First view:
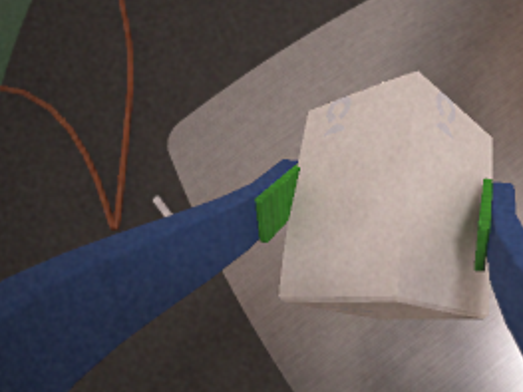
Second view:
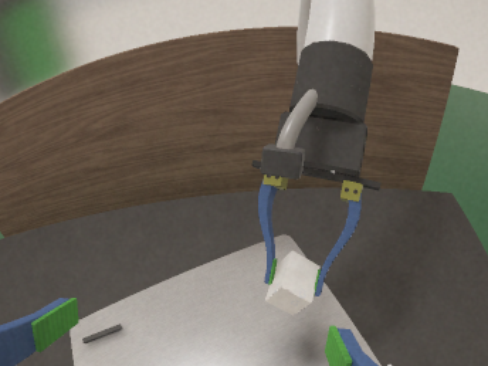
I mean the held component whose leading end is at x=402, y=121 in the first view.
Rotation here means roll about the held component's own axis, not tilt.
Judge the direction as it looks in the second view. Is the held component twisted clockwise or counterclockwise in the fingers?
clockwise
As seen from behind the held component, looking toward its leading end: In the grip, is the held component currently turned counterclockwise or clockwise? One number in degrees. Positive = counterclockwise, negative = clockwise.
31
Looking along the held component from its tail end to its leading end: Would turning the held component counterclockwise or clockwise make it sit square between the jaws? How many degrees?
clockwise, 31°
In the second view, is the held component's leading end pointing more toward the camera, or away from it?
toward
